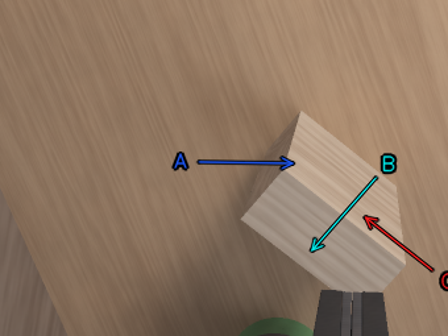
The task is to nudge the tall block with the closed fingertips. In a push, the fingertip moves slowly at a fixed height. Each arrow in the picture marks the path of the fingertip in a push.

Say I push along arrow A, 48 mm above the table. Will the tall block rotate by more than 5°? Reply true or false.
true
